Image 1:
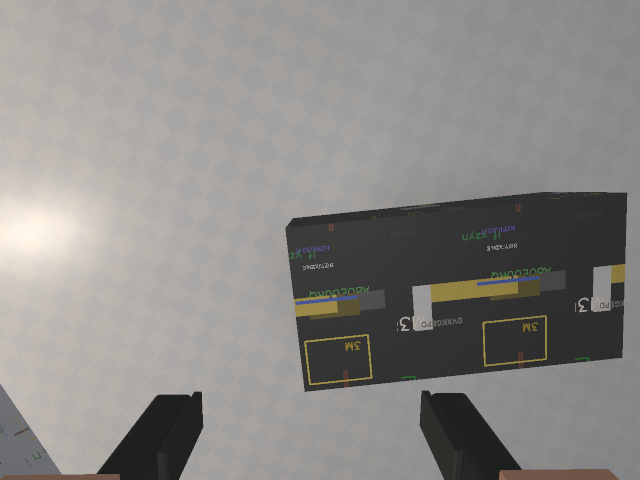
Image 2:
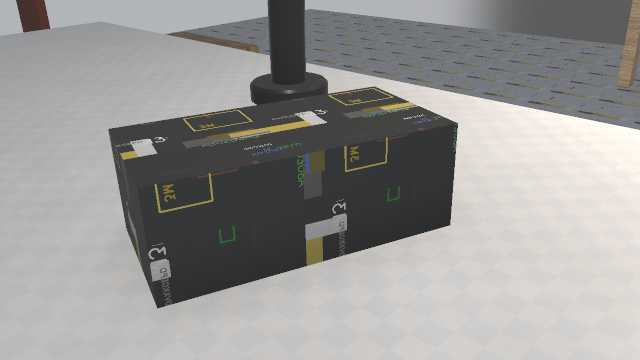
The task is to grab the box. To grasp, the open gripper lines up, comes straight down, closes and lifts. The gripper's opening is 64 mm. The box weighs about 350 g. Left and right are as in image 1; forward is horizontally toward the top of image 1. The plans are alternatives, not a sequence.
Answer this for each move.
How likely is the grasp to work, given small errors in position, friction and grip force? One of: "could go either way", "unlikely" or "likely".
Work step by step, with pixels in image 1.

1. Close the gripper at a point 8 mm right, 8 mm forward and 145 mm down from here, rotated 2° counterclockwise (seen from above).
Open fingertips: (279, 271) and (367, 268)
Their height above the table: 25 mm
Way in: a finger hits the box at (383, 276).
Answer: unlikely

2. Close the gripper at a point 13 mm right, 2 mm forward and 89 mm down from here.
Open fingertips: (277, 302) and (392, 302)
Their height above the table: 81 mm
Way in: clear.
Between the pads: nothing. They close 9 mm short of it.
Answer: unlikely
